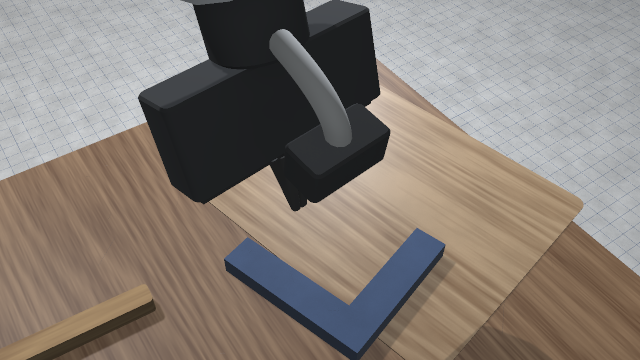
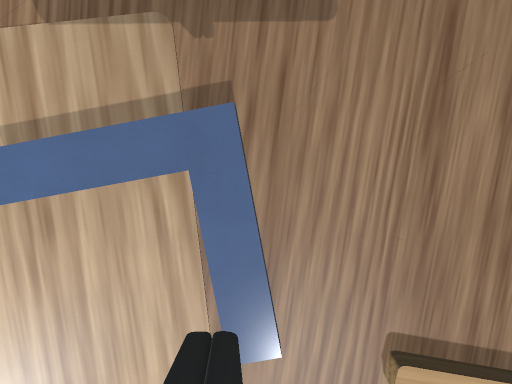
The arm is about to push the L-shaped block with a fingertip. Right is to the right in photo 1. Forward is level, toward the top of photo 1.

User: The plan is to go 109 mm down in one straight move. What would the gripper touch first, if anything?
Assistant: Nothing
